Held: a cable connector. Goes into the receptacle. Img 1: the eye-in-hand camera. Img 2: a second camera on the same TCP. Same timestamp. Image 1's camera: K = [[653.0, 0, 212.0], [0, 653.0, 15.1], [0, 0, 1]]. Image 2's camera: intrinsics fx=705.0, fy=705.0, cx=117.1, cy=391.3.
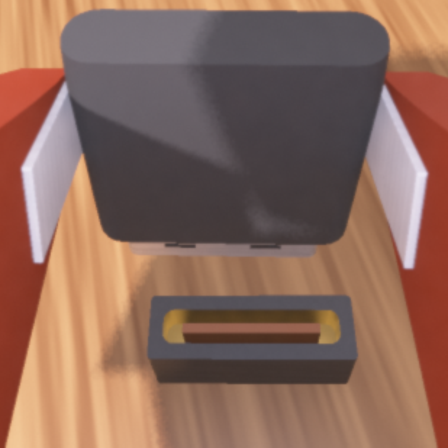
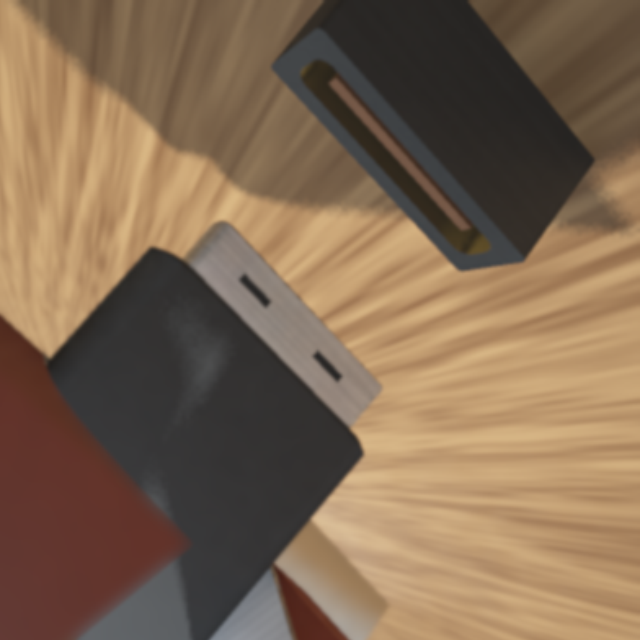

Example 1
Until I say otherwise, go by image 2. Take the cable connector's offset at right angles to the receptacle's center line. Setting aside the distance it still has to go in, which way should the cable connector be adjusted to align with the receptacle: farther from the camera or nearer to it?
Nearer

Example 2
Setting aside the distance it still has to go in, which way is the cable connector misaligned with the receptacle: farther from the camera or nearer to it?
Farther

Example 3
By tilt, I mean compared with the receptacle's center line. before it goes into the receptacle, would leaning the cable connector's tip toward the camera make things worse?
yes

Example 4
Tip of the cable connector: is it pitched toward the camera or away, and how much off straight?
Toward, 3°

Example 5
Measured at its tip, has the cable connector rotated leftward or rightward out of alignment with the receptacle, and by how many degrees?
Rightward, 4°

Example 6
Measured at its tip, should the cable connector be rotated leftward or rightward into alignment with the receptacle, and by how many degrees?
Leftward, 4°

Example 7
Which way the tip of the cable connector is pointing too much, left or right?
It points too much to the right.
